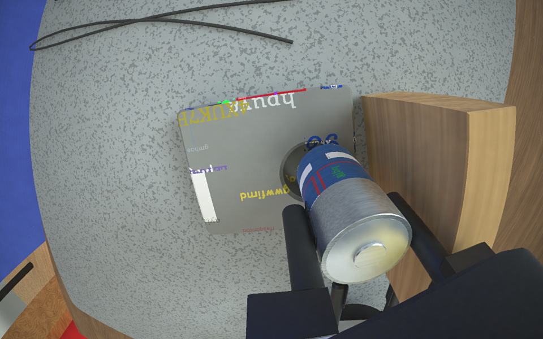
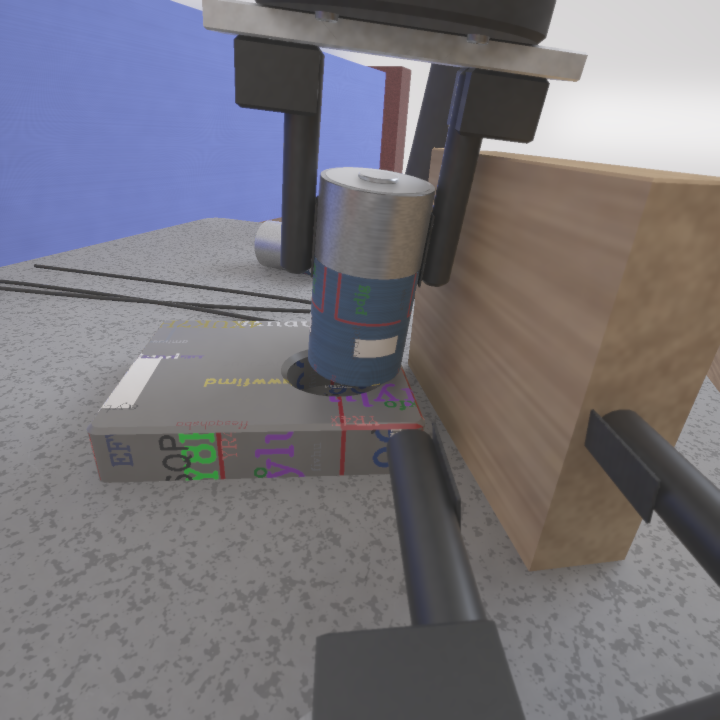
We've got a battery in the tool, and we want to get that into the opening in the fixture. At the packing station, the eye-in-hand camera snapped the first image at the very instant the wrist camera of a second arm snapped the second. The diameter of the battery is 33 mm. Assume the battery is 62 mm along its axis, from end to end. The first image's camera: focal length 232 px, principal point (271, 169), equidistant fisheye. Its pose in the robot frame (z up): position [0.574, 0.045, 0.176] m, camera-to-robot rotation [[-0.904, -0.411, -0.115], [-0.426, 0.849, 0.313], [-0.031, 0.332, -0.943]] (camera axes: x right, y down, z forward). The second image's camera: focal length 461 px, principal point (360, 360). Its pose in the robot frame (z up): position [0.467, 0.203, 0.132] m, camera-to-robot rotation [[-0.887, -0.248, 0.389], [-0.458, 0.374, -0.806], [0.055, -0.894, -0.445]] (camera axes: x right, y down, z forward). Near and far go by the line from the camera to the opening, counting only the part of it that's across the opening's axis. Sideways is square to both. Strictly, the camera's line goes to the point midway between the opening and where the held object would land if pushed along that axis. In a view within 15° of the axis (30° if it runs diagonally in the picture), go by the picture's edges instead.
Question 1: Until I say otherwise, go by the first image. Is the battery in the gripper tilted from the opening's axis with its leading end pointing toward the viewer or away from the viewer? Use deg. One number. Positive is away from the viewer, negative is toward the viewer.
-7
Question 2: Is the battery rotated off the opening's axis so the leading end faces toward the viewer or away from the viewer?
Toward
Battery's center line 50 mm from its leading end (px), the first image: (358, 233)
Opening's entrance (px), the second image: (334, 369)
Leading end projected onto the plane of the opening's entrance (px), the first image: (325, 170)
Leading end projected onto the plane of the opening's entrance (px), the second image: (354, 368)
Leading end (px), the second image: (354, 359)
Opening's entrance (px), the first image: (313, 173)
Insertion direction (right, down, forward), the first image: [0.03, -0.33, 0.94]
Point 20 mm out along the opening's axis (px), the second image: (336, 316)
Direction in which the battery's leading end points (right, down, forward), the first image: [-0.04, -0.43, 0.90]
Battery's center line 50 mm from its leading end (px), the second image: (373, 218)
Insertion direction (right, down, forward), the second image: [-0.05, 0.89, 0.45]
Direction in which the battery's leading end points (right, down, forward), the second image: [-0.12, 0.84, 0.54]
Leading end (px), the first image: (326, 172)
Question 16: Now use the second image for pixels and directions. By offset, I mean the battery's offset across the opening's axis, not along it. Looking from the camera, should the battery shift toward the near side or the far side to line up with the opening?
Near side
